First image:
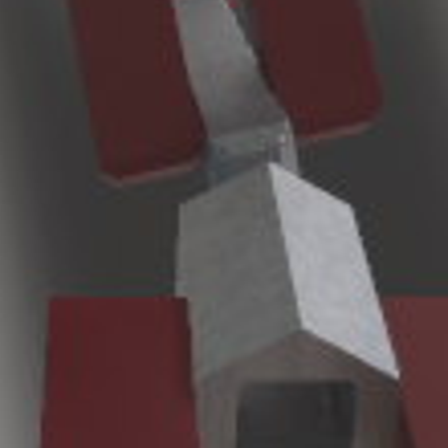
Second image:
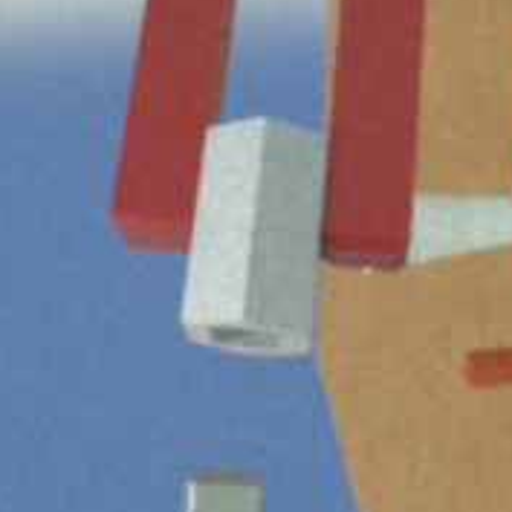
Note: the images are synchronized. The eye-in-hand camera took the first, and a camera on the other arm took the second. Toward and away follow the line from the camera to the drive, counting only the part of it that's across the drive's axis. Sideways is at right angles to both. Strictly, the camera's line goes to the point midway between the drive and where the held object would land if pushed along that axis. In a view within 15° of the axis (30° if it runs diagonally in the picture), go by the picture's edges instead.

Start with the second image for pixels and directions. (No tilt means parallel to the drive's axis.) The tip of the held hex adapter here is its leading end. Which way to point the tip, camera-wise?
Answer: Away from the camera.
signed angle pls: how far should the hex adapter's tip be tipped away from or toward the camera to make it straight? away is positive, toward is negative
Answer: +7°
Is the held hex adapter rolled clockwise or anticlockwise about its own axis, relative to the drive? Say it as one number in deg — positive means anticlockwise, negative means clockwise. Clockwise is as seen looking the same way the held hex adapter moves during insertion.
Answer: -12
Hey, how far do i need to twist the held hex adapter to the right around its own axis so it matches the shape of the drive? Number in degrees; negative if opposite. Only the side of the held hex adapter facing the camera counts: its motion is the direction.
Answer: +12
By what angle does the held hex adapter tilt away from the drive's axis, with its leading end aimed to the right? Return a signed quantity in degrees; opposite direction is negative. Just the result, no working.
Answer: -4
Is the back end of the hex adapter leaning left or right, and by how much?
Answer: Right, 4°
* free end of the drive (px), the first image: [258, 176]
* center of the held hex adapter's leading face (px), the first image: [262, 249]
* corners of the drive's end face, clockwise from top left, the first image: [218, 151], [286, 135], [298, 201], [230, 217]
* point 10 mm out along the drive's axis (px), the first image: [274, 212]
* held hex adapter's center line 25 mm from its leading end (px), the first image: [290, 405]
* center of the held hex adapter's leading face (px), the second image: [247, 338]
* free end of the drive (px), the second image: [223, 469]
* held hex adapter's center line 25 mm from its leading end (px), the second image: [266, 168]
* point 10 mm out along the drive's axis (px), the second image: [226, 391]
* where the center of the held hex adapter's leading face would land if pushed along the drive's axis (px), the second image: [242, 470]
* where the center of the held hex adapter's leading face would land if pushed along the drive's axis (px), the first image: [237, 183]
